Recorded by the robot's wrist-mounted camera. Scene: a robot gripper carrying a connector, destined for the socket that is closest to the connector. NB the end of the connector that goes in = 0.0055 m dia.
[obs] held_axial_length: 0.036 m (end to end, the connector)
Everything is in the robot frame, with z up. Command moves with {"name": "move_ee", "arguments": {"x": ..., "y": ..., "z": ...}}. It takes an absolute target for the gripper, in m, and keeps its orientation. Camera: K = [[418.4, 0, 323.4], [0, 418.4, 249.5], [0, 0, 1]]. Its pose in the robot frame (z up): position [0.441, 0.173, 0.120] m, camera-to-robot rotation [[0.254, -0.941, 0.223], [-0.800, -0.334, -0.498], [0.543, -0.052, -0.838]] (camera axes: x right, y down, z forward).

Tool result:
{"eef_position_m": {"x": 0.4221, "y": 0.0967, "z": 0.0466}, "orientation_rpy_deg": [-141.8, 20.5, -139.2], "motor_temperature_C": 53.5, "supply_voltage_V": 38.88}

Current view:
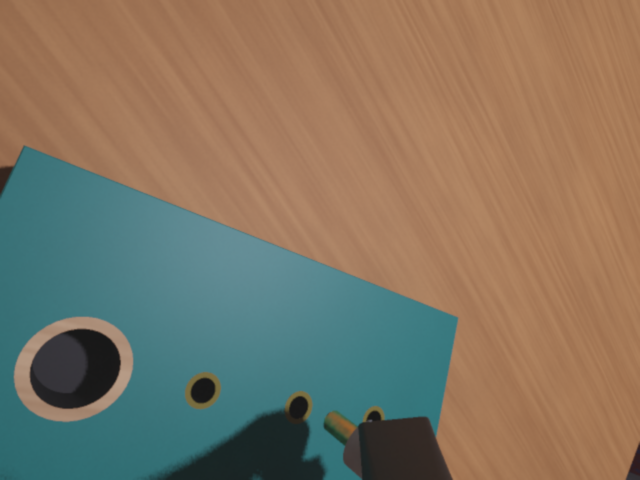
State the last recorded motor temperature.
53.5 C

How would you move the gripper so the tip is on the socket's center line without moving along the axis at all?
{"name": "move_ee", "arguments": {"x": 0.4217, "y": 0.0996, "z": 0.0466}}

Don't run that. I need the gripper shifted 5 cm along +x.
{"name": "move_ee", "arguments": {"x": 0.4721, "y": 0.0967, "z": 0.0466}}
